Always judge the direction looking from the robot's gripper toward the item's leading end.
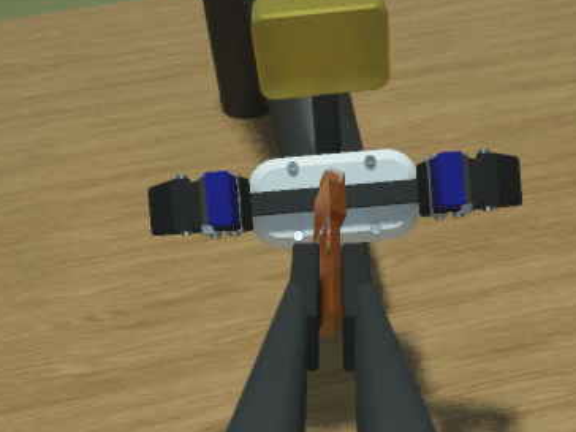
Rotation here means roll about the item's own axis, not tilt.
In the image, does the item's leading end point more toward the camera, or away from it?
away
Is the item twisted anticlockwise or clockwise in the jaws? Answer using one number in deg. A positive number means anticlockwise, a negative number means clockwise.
-21.3
